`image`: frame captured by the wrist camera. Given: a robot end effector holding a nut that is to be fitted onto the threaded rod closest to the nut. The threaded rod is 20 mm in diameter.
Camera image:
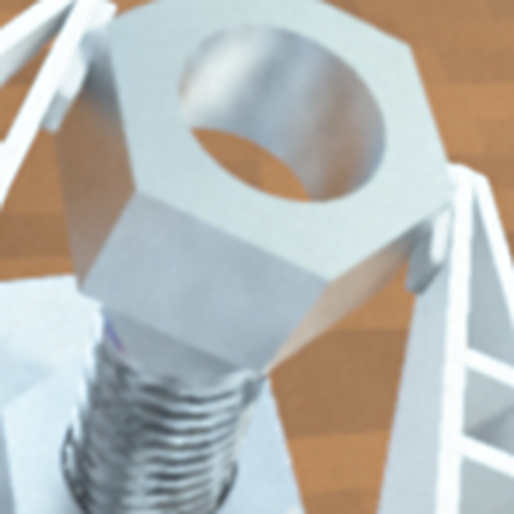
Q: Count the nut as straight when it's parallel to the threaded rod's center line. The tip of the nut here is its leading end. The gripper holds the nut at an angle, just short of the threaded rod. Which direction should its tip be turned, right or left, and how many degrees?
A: Right, 11 degrees

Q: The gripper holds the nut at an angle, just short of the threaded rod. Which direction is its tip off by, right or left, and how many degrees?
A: Left, 11 degrees

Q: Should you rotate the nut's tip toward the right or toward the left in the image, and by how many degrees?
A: Toward the right, 11°
